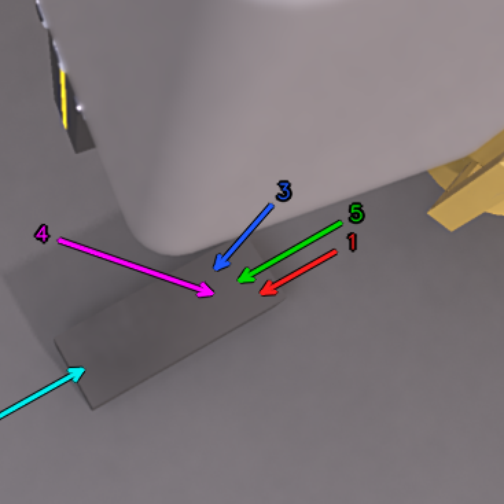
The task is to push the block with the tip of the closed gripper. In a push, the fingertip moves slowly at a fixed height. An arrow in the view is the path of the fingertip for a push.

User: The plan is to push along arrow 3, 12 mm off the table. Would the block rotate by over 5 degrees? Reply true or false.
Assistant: false
